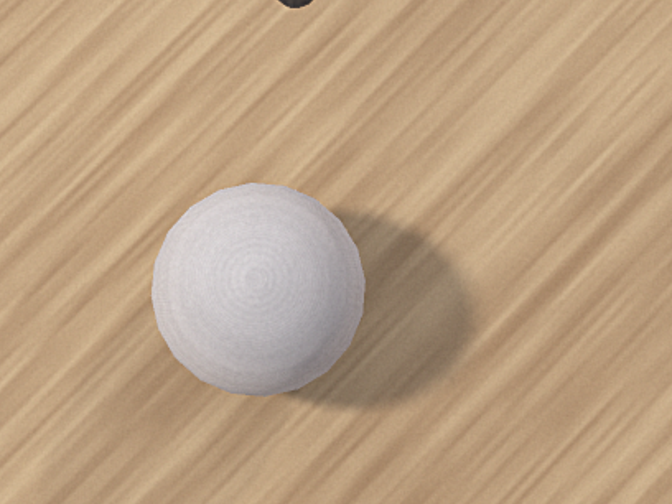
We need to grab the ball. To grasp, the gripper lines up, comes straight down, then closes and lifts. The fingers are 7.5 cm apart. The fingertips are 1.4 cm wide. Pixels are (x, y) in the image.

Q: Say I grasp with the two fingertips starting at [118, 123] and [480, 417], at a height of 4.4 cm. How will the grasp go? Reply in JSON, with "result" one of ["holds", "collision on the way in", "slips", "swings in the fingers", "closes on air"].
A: {"result": "closes on air"}
